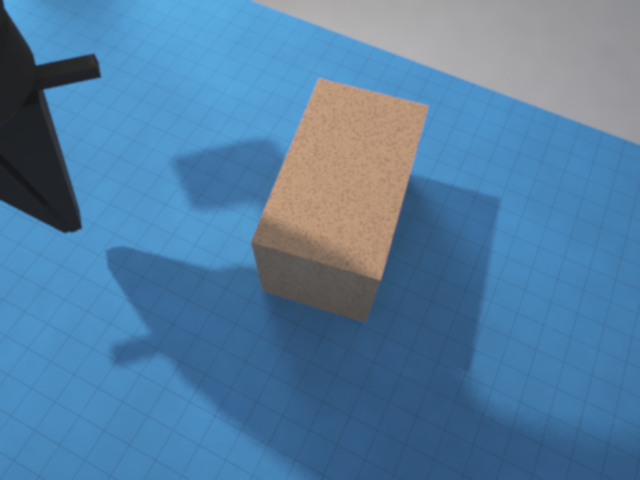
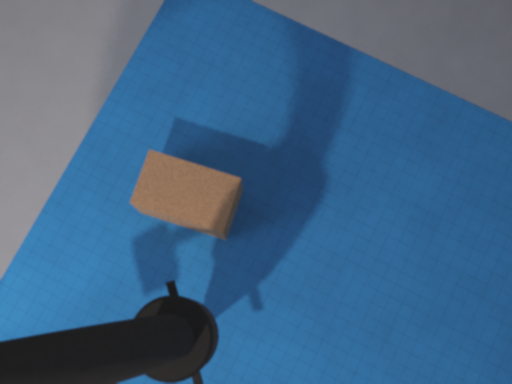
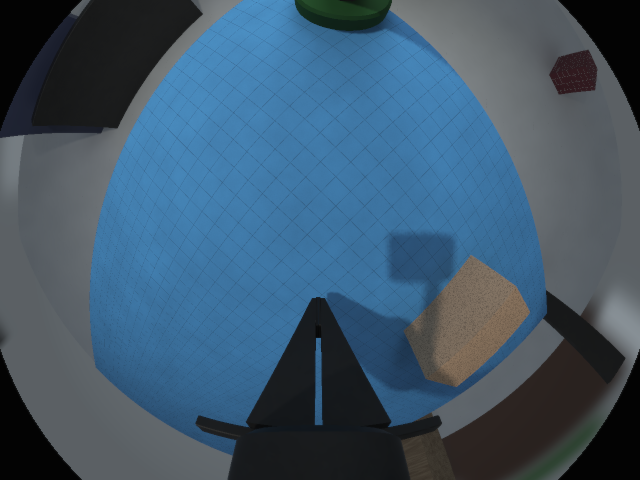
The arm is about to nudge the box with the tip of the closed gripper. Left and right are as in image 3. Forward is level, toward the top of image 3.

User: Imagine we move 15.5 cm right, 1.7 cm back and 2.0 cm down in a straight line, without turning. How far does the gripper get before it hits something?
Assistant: About 11.5 cm
